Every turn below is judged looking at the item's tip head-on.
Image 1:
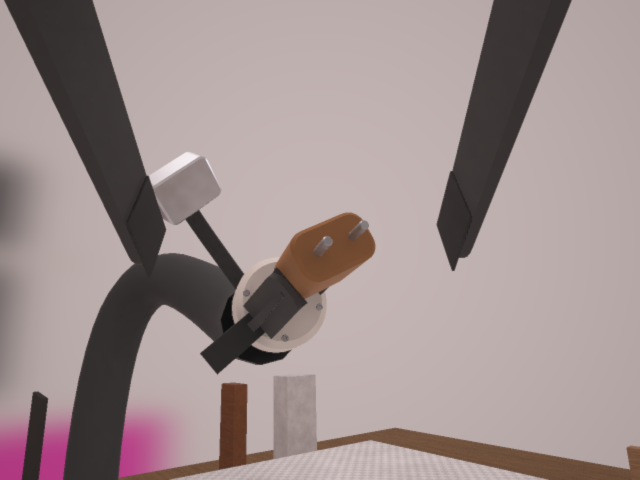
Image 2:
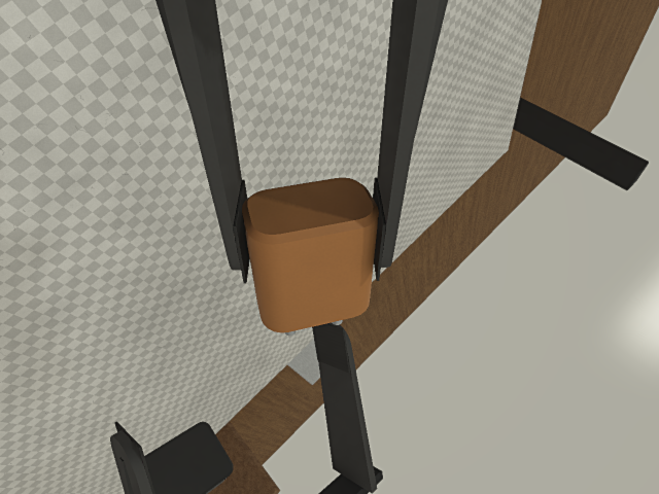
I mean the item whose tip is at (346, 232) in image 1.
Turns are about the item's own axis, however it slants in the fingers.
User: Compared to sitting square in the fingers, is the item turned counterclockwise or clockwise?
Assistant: Clockwise

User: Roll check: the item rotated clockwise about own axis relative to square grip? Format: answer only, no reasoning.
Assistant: Yes
